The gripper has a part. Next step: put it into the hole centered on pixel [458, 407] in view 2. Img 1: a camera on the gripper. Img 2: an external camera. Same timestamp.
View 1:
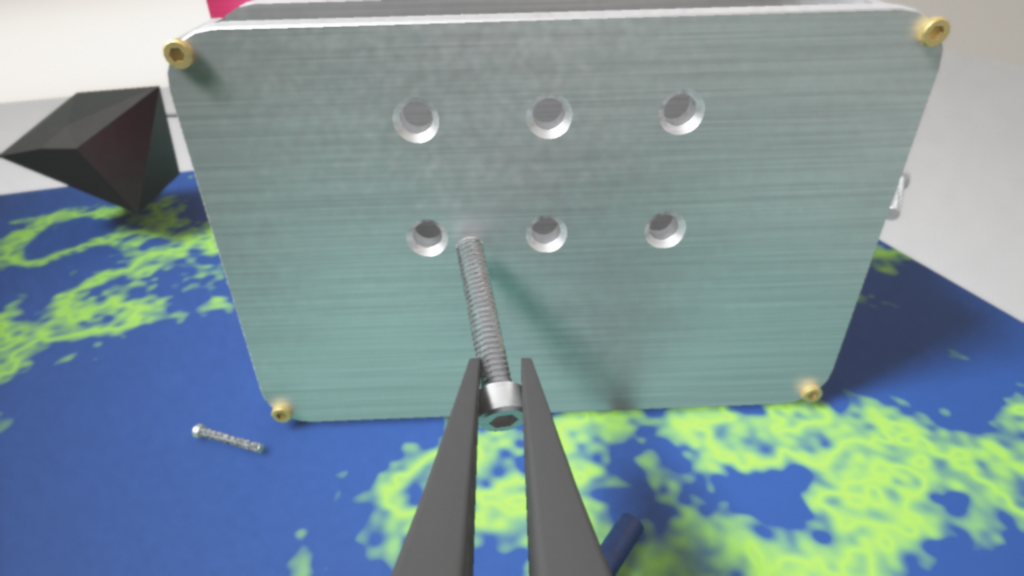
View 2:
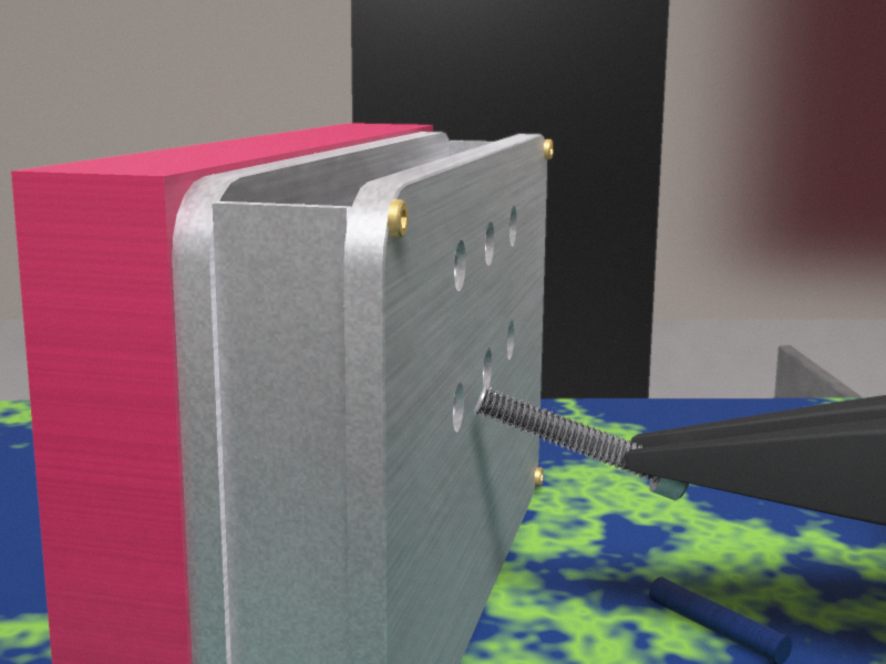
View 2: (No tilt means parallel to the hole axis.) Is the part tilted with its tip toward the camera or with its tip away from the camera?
It's tilted 14° with its tip toward the camera.

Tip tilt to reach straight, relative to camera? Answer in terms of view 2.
14° away from the camera.

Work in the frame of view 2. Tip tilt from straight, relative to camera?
14° toward the camera.

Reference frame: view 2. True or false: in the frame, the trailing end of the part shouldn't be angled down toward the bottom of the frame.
True

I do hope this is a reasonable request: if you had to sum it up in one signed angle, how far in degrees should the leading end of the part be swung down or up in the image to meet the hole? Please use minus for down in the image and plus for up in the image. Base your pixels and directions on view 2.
-16°

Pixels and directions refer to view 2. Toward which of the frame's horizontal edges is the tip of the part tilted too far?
Toward the top edge

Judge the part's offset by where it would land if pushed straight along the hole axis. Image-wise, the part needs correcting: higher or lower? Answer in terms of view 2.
Lower

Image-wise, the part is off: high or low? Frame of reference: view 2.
High

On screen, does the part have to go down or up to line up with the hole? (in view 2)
Down

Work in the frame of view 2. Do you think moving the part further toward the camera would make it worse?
No

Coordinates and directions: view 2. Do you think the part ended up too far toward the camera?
No
